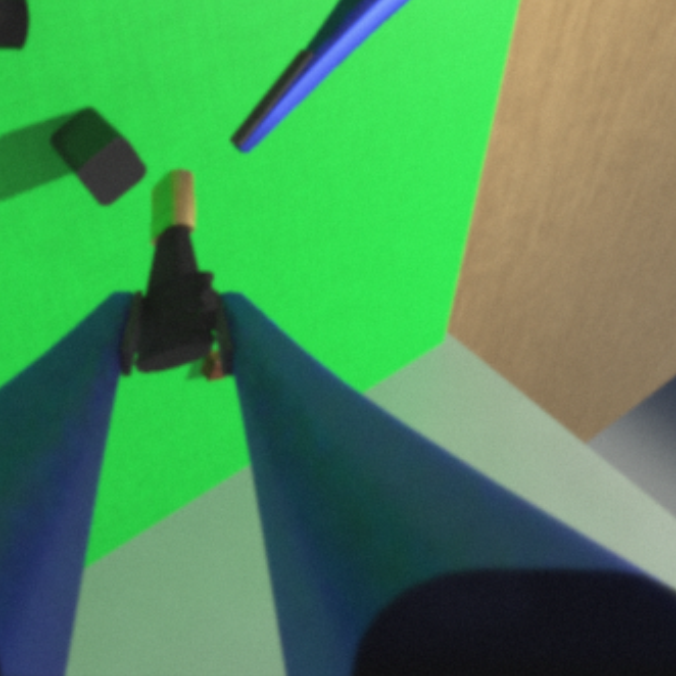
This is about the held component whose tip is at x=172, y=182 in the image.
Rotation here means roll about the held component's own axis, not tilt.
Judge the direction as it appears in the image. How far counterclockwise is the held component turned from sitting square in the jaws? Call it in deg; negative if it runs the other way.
-26
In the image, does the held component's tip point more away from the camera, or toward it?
Away
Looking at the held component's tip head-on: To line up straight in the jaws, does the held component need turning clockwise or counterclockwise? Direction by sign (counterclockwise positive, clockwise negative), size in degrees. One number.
-26
